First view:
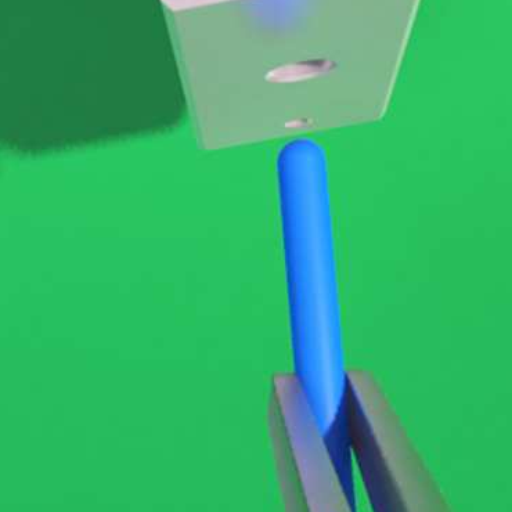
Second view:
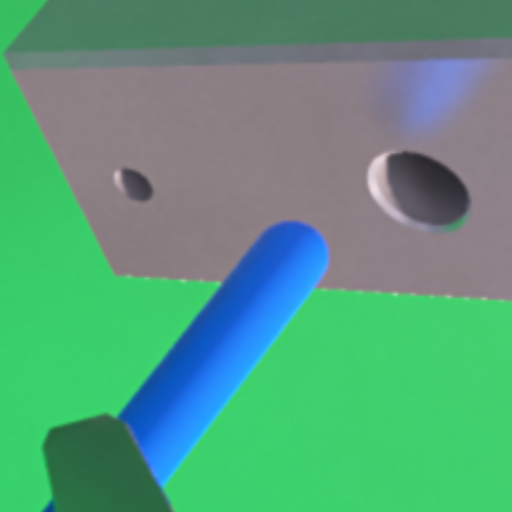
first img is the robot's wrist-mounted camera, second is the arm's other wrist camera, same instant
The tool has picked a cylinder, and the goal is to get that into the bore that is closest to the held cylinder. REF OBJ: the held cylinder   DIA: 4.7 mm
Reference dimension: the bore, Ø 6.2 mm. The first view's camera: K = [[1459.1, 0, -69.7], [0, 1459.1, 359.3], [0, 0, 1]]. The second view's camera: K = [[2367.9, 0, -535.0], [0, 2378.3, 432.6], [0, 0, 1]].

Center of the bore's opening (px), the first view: [301, 70]
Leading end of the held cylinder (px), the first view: [299, 140]
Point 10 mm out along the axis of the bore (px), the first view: [317, 170]
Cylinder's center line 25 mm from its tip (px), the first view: [320, 388]
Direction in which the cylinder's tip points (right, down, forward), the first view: [-0.05, -0.99, 0.12]
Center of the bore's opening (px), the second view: [419, 192]
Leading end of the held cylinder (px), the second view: [306, 235]
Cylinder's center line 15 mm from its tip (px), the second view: [193, 381]
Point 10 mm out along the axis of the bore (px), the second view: [344, 296]
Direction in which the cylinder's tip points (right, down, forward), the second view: [0.63, -0.64, 0.44]
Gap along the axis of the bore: 5.7 mm
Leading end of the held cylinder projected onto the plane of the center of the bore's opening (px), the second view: [348, 178]
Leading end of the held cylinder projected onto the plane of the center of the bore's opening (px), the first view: [290, 84]
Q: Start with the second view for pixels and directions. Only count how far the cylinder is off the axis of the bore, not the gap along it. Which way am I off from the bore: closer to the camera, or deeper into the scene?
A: Deeper into the scene.
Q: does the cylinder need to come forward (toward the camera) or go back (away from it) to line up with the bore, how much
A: forward, 2.5 mm
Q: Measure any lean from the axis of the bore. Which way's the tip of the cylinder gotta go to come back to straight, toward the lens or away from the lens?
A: Toward
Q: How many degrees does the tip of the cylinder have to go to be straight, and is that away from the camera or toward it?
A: 4°, toward the camera
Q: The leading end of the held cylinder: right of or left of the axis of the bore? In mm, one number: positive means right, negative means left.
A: -4.1
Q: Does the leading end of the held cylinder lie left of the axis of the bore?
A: Yes
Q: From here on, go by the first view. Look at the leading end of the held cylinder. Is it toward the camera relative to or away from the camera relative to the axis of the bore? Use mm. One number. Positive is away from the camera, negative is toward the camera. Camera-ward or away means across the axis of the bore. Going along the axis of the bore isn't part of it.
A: 4.6
